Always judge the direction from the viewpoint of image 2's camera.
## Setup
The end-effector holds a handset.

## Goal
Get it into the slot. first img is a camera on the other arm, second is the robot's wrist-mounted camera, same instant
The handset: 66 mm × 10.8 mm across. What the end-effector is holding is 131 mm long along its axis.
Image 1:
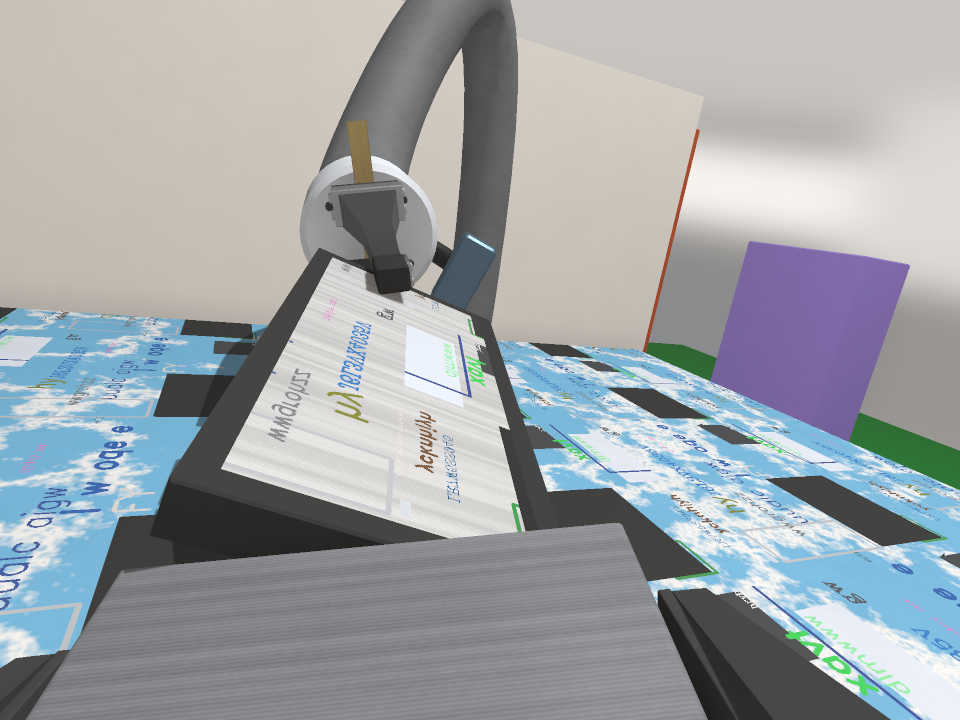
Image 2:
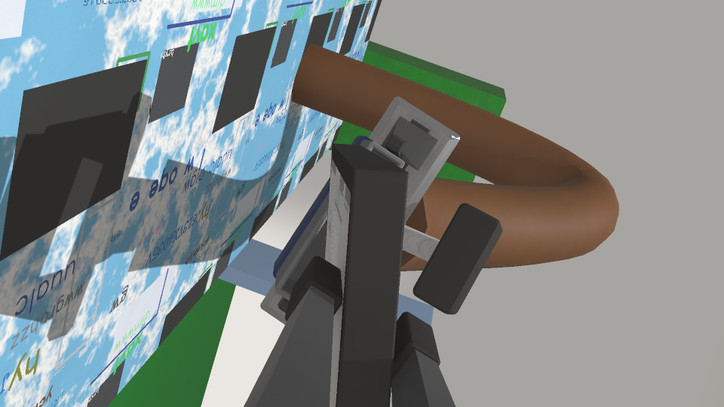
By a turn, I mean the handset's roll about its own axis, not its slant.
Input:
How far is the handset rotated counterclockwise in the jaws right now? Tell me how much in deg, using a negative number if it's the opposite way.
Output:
29
